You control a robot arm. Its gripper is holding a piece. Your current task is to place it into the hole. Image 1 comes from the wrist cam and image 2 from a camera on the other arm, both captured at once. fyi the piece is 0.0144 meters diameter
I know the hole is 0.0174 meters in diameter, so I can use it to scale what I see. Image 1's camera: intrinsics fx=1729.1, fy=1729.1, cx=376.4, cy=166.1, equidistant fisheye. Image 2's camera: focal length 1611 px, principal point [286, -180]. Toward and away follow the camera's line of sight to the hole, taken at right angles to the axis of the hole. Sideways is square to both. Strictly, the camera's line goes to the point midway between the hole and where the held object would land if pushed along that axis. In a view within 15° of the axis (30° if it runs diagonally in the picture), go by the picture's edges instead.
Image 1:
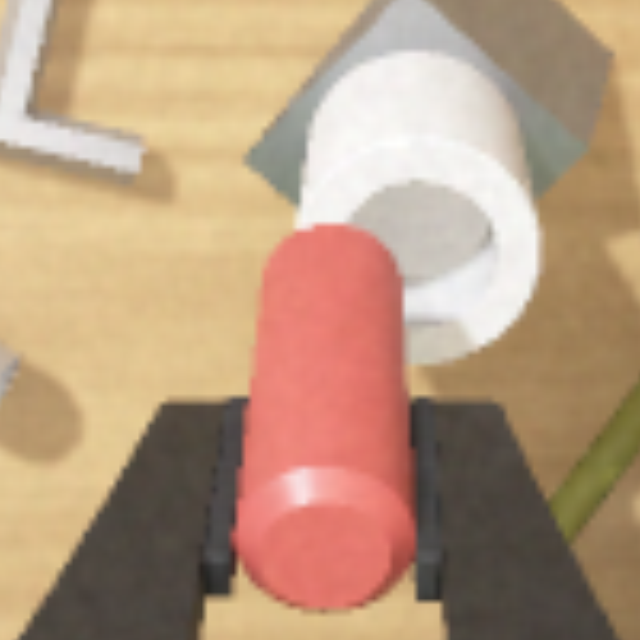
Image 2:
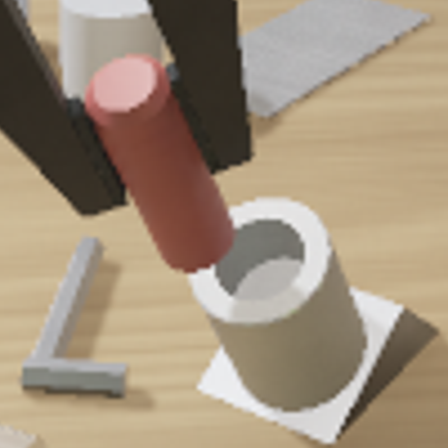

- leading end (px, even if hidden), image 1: [332, 278]
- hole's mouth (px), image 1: [418, 255]
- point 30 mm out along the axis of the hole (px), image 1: [421, 385]
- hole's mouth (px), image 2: [259, 258]
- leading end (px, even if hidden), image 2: [198, 242]
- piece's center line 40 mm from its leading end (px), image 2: [138, 113]
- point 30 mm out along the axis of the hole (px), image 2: [215, 162]
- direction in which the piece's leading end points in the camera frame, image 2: [0.21, 0.71, 0.68]
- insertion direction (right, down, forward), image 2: [0.24, 0.73, 0.64]
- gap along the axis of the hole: 8.9 mm
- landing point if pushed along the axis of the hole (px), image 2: [212, 269]
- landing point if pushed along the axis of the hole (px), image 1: [335, 244]

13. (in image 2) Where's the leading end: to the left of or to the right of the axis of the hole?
left

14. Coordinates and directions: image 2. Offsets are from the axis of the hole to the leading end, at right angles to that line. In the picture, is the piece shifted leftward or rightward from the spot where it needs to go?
It's shifted leftward.

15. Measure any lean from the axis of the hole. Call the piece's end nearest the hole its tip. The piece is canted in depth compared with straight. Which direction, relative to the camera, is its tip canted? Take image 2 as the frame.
Away from the camera

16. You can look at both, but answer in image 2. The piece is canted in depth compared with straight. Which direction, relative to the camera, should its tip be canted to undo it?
Toward the camera

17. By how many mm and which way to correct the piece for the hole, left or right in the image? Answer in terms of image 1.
8.9 mm right

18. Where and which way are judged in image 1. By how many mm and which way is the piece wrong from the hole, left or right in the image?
8.9 mm left

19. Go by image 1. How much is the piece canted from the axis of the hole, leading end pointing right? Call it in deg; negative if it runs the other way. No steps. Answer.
-1.3
